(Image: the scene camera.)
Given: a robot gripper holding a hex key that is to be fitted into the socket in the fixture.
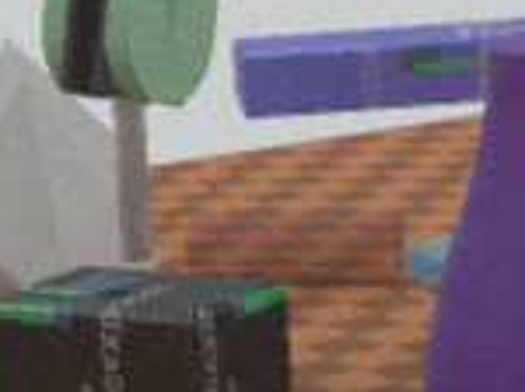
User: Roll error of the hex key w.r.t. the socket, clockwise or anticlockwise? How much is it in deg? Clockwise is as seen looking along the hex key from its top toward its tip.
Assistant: Unclear from this view: probably between 41° clockwise and 10° anticlockwise. A closer look or another angle would help.
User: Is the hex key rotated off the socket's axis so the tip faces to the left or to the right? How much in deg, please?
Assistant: Left, 1°
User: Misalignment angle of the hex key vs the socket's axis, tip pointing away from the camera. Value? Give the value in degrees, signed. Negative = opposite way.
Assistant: -3
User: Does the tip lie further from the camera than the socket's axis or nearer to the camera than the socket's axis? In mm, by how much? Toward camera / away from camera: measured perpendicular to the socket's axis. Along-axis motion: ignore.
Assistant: Hard to tell from this view: somewhere between 1 mm nearer and 11 mm further. I'd look again from closer, or from another side.
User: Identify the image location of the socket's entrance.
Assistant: [113, 292]
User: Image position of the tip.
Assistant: [137, 259]
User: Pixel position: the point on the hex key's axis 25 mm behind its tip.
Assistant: [128, 108]
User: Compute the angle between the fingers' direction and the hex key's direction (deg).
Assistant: 13°
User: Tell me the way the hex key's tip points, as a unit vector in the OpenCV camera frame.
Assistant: [0.05, 0.97, 0.24]
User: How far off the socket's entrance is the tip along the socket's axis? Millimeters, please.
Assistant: 5 mm
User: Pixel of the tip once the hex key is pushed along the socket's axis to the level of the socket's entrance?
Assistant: [139, 289]
